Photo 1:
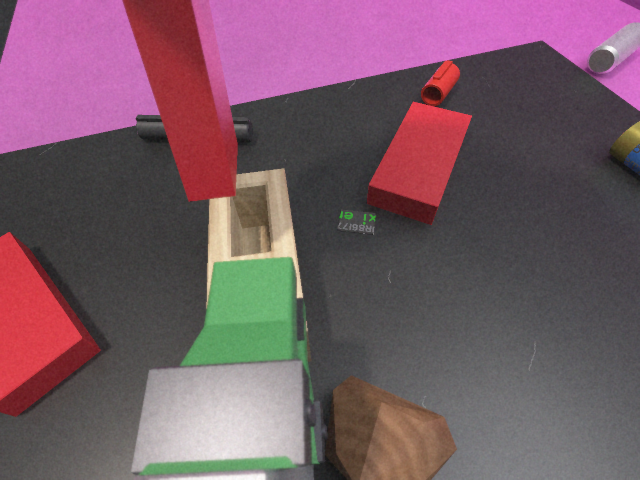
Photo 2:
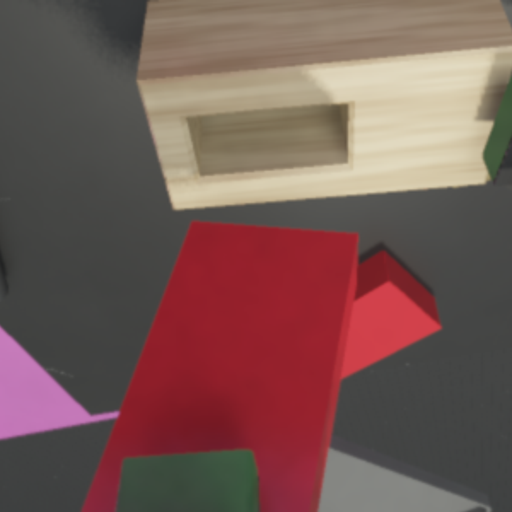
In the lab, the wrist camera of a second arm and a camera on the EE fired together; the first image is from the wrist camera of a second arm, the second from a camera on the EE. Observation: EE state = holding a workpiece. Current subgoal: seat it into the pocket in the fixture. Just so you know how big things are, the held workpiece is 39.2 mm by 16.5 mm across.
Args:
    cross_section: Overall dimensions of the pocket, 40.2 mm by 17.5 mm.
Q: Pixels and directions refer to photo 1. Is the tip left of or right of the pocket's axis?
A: left
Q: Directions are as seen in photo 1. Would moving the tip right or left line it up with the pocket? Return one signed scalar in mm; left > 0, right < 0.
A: -8
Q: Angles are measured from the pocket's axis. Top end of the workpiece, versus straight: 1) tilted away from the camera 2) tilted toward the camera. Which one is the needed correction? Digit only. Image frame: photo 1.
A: 2
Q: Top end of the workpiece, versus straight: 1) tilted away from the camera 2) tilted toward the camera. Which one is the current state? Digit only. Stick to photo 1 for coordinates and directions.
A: 1
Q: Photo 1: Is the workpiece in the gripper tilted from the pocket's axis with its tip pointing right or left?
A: left
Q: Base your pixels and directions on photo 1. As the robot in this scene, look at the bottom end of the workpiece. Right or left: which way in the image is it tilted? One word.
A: left
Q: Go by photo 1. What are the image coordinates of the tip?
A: (215, 170)
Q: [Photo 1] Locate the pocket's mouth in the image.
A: (248, 216)
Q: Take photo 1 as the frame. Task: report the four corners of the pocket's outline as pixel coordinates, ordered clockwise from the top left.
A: (229, 187), (264, 183), (271, 249), (230, 255)
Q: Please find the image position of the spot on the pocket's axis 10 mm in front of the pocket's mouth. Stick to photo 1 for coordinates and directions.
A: (244, 202)
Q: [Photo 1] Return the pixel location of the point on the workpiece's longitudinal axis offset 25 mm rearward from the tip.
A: (200, 109)
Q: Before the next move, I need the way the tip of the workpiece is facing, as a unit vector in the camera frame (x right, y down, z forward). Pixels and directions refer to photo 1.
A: [0.05, 0.75, 0.66]
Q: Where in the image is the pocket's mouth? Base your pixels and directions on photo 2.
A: (270, 144)
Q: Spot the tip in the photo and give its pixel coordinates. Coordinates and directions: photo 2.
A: (276, 252)
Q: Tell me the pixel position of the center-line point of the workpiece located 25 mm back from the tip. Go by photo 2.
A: (255, 332)
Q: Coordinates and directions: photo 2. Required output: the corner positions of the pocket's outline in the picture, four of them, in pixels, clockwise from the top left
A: (185, 120), (349, 106), (348, 167), (199, 179)
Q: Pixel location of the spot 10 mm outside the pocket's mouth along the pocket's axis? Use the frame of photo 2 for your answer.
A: (271, 170)
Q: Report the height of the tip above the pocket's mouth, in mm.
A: 30
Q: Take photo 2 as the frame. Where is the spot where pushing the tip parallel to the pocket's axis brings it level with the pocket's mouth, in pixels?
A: (273, 170)
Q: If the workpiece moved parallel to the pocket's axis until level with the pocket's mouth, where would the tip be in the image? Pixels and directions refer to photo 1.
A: (232, 218)
